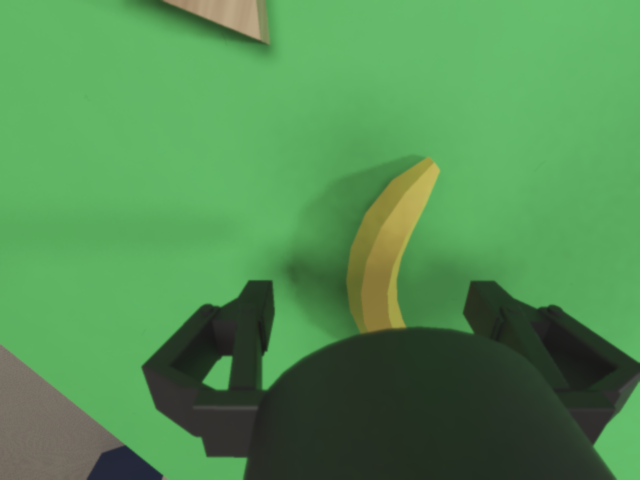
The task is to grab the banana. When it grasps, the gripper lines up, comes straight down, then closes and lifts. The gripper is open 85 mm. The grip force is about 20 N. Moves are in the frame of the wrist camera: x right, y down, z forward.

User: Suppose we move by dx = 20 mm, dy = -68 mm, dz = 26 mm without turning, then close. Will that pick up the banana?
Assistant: No.
